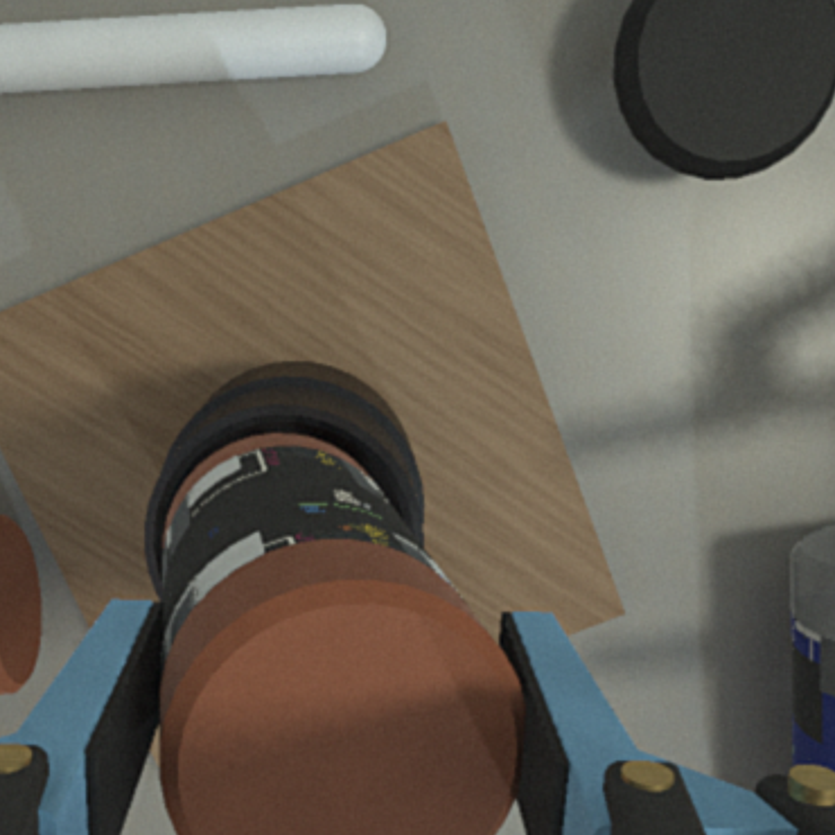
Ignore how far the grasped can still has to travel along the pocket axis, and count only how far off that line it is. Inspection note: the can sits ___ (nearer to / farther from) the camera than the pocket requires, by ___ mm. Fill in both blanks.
Nearer to, 1 mm
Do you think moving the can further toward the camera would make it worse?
Yes
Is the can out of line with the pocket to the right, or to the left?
left
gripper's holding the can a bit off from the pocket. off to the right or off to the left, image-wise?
to the left
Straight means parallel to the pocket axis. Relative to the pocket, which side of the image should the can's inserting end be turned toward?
Right
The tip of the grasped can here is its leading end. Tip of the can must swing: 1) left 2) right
2
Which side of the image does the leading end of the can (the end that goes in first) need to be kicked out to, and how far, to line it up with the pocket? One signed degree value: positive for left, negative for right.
-8.6°
